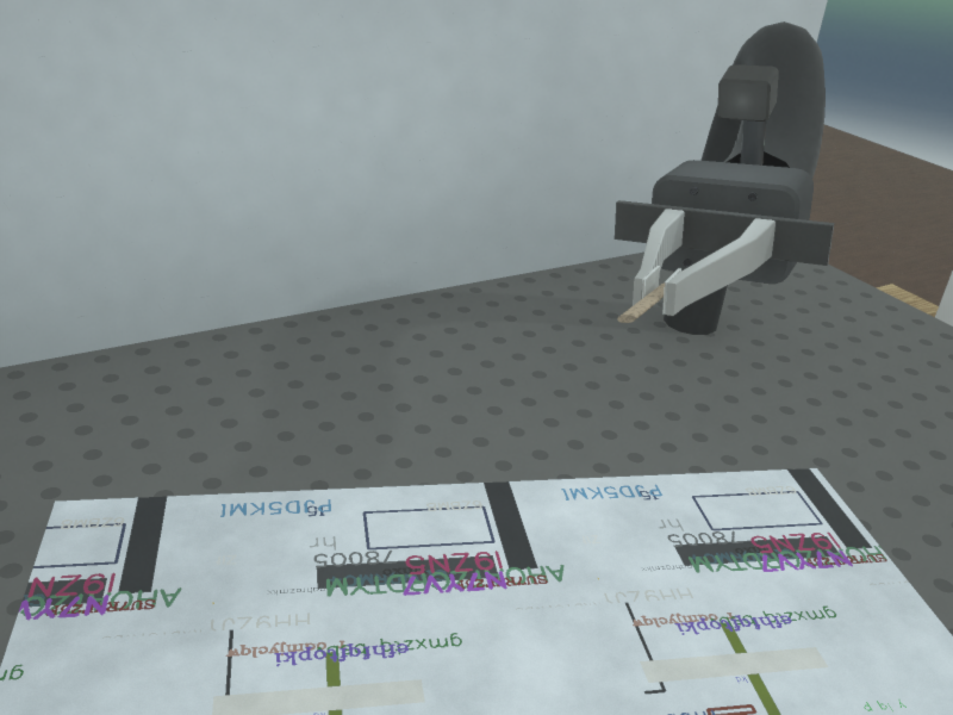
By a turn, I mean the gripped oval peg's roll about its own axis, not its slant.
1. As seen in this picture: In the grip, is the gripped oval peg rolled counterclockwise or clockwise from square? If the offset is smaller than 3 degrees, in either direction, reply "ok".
Counterclockwise
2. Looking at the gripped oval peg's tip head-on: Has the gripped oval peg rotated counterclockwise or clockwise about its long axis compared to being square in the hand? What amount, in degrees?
Counterclockwise, 15 degrees
